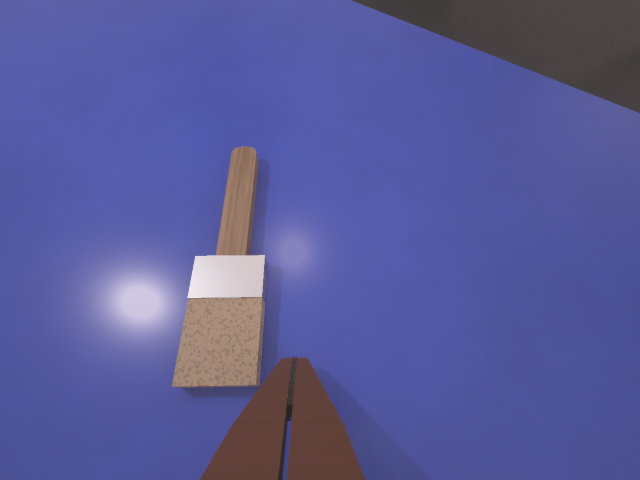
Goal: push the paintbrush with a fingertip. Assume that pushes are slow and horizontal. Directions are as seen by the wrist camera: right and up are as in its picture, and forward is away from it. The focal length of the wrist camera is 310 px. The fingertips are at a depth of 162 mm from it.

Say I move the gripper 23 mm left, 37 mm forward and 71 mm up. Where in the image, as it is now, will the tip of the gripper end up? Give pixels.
(264, 229)

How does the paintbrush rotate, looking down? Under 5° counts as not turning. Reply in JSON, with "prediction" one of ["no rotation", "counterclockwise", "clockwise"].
{"prediction": "no rotation"}
